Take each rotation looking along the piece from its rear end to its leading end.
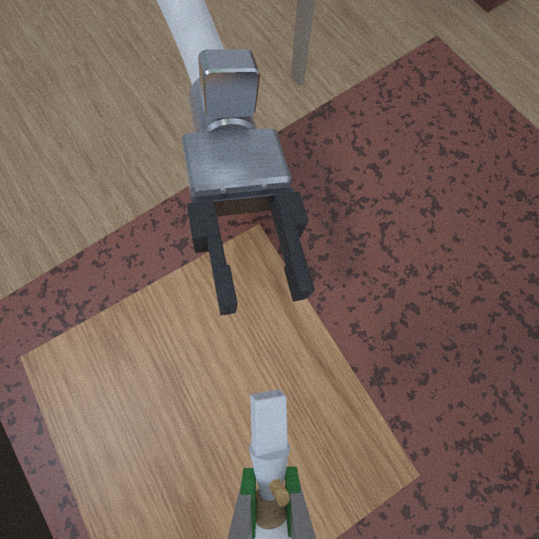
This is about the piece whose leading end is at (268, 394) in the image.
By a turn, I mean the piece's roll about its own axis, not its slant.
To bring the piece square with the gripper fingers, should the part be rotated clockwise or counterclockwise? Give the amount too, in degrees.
counterclockwise, 19 degrees
